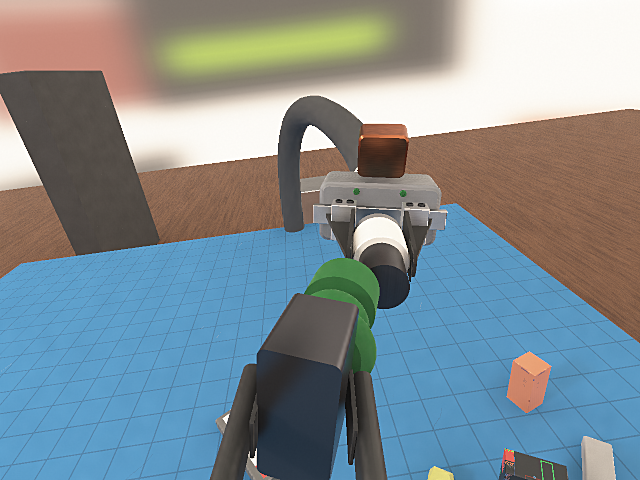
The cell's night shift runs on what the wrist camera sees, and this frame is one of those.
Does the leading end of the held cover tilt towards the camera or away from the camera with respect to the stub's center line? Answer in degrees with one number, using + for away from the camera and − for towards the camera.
1
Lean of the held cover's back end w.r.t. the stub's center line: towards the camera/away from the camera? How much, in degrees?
towards, 1°
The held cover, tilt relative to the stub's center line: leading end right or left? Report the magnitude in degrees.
right, 8°
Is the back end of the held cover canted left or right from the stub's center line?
left
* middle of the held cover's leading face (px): [345, 288]
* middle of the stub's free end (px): [384, 287]
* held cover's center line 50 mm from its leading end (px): [320, 357]
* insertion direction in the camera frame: [0.10, -0.38, 0.92]
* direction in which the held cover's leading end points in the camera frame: [0.24, -0.35, 0.90]
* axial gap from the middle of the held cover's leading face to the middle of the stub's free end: 2 mm
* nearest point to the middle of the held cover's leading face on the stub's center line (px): [384, 290]
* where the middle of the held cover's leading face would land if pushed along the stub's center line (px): [345, 286]
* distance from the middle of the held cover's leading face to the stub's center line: 18 mm
